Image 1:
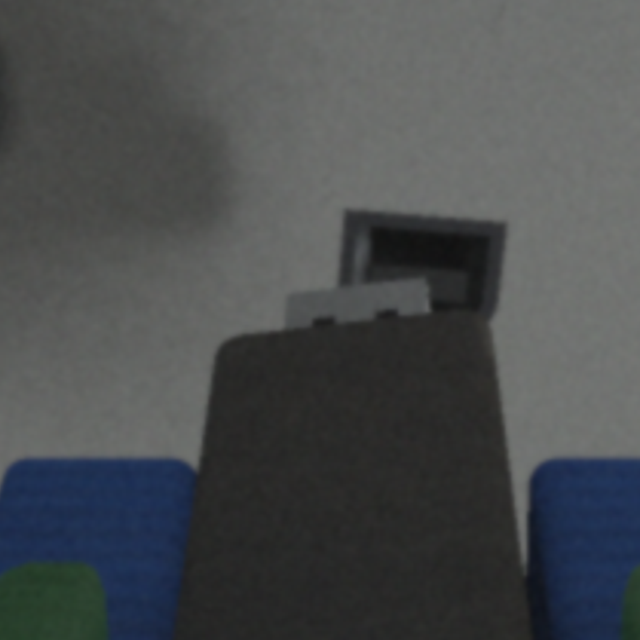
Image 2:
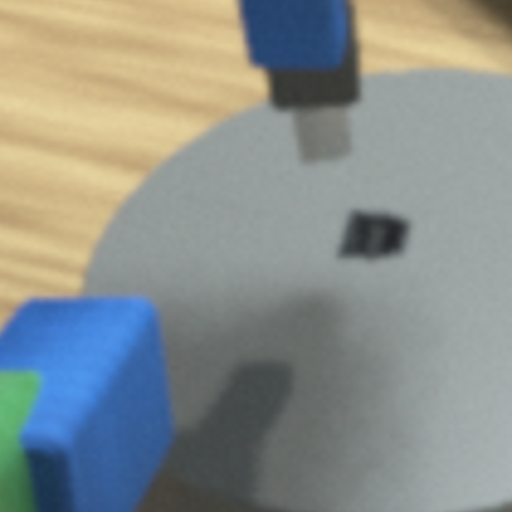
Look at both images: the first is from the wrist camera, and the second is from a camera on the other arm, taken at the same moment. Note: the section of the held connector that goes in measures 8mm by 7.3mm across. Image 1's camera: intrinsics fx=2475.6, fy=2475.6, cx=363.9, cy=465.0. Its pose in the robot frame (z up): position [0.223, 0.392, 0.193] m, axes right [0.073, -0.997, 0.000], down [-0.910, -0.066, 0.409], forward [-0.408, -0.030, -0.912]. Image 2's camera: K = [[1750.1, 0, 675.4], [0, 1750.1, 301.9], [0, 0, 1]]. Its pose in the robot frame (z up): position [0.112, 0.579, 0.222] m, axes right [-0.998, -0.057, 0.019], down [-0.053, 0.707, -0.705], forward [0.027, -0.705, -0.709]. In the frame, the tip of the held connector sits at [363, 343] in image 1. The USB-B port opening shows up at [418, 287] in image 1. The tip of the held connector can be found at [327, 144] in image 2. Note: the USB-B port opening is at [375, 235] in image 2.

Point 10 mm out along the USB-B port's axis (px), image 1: [421, 342]
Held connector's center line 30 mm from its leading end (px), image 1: [363, 575]
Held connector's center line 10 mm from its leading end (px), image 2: [318, 89]
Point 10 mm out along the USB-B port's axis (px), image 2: [368, 186]
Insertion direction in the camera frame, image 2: [-0.02, 0.71, 0.71]
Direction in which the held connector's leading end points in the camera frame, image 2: [-0.02, 0.71, 0.71]
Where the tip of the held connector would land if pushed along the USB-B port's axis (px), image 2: [344, 251]
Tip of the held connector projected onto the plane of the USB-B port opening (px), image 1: [363, 225]

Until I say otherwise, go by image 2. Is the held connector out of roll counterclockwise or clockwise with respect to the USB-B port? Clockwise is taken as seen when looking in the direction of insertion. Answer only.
Counterclockwise

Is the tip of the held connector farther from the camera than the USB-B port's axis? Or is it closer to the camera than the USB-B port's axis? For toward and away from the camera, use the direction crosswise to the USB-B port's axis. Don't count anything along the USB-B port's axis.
Closer

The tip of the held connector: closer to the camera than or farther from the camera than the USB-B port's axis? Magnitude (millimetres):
Closer, 3 mm

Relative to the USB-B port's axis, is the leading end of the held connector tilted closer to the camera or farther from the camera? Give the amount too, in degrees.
0 degrees
